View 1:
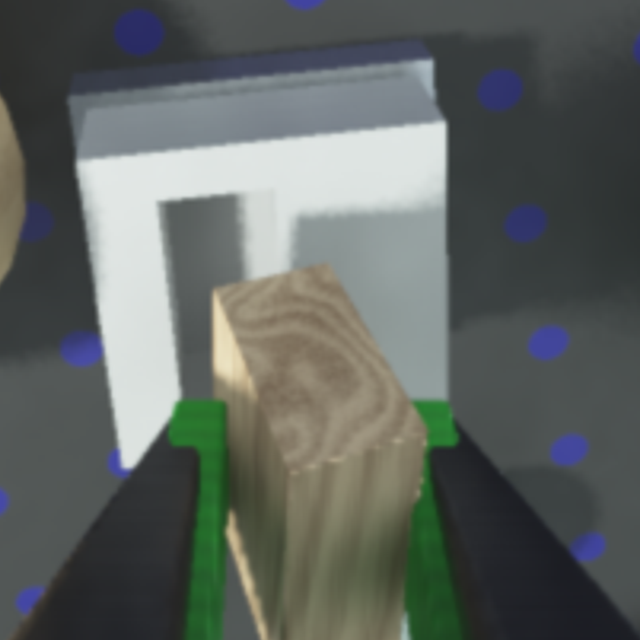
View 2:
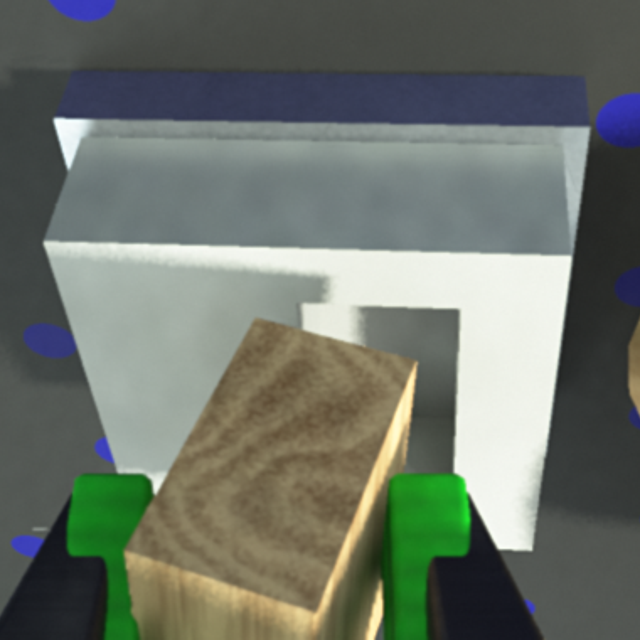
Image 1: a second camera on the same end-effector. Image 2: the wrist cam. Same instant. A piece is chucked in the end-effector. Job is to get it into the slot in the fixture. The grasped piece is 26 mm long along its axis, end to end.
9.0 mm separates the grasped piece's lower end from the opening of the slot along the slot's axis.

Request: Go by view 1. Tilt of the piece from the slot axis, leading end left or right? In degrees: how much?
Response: Left, 13.4°
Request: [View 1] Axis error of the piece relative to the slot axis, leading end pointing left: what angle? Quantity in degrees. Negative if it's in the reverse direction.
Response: 13.4
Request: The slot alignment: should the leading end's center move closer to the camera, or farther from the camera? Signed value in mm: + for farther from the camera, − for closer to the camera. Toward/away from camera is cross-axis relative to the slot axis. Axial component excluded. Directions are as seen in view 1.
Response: -4.7
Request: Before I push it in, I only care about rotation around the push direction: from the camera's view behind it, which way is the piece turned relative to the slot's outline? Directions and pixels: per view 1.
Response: Clockwise
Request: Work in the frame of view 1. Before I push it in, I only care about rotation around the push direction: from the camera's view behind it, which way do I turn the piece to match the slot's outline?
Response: Counterclockwise
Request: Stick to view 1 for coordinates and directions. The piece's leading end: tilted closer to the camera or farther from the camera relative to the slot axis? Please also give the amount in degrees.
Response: Closer, 6.8°
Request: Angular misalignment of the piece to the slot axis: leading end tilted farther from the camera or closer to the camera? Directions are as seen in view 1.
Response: Closer
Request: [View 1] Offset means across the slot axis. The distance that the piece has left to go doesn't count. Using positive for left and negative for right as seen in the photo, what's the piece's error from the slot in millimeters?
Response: -4.4 mm
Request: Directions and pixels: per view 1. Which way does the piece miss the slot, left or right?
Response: right
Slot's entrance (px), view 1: (226, 308)
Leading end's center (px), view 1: (268, 380)
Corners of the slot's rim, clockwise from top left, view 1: (156, 201), (274, 187), (290, 405), (183, 419)
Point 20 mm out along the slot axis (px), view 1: (236, 423)
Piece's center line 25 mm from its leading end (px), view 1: (348, 564)
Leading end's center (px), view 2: (328, 465)
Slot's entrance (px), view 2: (382, 419)
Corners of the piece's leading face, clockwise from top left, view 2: (256, 315), (417, 359), (389, 592), (258, 550)
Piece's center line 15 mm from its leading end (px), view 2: (271, 596)
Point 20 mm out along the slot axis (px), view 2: (369, 600)
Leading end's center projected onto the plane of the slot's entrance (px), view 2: (336, 389)
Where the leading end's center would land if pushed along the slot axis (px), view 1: (262, 333)
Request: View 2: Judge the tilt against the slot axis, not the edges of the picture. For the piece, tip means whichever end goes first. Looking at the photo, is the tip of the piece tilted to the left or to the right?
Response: To the right.
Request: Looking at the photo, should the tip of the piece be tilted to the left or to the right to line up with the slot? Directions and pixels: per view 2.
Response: To the left.
